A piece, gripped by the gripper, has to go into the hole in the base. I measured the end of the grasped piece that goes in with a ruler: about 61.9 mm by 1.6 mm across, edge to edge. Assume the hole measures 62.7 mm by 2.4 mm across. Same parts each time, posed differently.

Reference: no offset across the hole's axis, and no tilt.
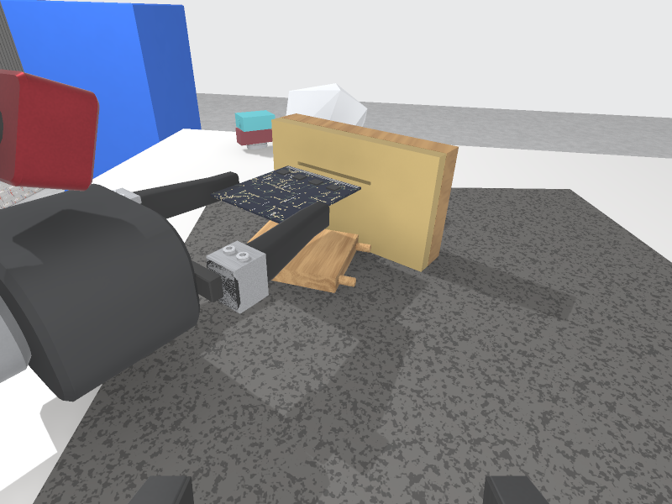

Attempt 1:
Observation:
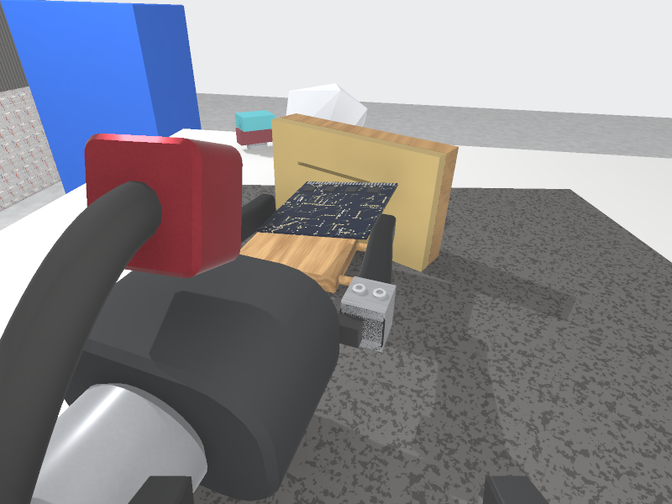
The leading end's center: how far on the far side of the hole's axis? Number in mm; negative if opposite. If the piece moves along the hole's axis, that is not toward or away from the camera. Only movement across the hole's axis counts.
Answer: -18
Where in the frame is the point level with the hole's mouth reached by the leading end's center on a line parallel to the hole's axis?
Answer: [358, 179]

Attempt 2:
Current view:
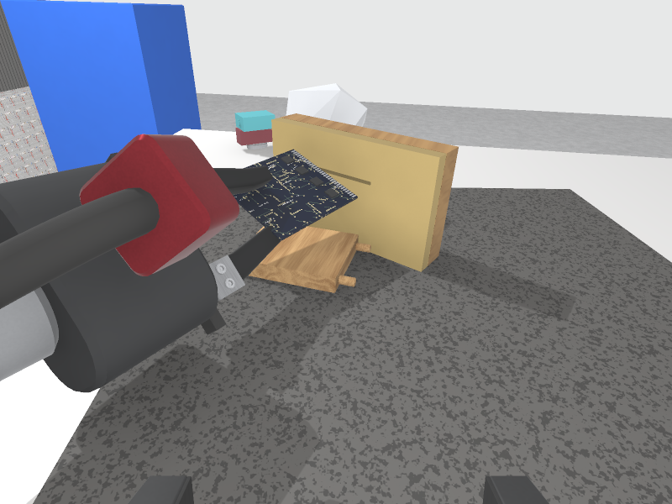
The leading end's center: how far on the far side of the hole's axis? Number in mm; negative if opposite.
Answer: 3
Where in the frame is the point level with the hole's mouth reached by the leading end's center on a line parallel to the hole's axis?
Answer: [327, 171]
